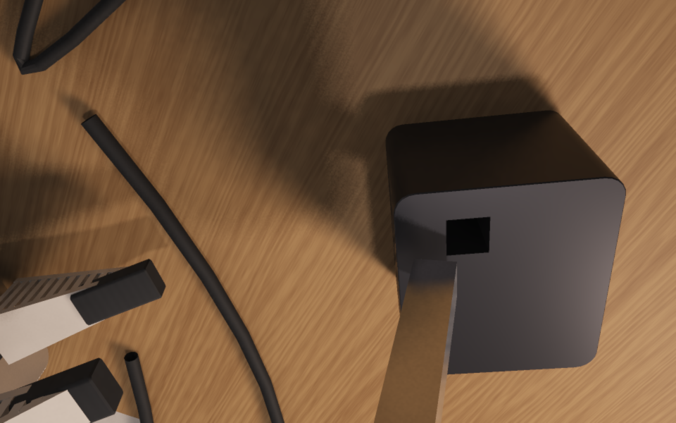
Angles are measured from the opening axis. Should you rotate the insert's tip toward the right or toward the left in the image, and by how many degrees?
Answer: Toward the left, 14°

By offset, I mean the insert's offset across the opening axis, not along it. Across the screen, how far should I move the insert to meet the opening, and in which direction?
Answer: 11.2 mm to the right

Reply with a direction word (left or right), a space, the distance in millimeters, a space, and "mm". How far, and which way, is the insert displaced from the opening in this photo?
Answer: left 11.2 mm

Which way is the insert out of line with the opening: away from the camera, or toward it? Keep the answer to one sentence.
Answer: It is out of line away from the camera.

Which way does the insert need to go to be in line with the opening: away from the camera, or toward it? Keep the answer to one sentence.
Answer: It needs to go toward the camera.

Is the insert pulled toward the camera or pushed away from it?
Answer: pushed
